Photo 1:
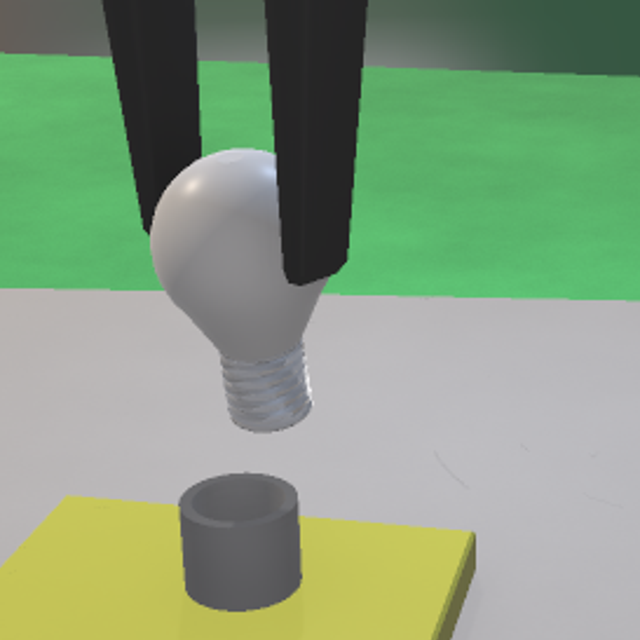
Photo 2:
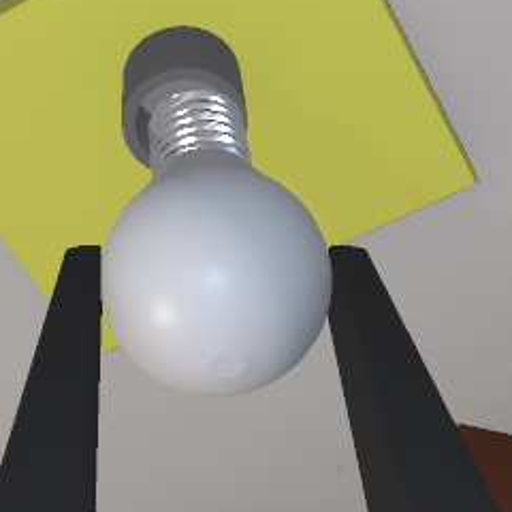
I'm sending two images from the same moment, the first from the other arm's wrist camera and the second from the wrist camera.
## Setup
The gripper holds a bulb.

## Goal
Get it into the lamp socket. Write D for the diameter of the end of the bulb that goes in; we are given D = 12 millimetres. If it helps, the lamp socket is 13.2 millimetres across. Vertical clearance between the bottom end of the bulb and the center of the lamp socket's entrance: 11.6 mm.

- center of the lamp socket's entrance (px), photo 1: [238, 499]
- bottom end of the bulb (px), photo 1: [271, 411]
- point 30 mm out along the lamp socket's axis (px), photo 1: [225, 298]
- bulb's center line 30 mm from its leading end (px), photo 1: [240, 218]
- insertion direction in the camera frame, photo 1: [0.02, 0.94, 0.34]
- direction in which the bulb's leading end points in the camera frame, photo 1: [0.10, 0.88, 0.47]
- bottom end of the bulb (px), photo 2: [195, 124]
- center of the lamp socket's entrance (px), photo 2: [184, 124]
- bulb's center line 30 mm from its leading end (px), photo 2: [218, 302]
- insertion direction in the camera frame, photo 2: [0.00, -0.51, 0.86]
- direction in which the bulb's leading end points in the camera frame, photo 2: [-0.04, -0.64, 0.77]
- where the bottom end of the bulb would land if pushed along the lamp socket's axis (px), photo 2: [191, 81]
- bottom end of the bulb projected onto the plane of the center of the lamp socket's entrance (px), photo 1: [275, 485]
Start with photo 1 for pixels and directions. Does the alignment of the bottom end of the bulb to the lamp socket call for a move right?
no
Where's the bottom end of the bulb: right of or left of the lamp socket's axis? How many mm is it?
right, 5 mm
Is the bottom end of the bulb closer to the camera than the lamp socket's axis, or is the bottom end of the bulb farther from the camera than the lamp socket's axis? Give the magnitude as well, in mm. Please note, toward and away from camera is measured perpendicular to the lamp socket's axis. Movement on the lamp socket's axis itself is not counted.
farther, 4 mm
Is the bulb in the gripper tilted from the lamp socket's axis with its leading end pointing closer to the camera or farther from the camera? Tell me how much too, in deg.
farther, 8 degrees
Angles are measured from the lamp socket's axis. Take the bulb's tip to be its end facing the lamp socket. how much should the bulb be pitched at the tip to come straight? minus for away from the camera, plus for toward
+8°
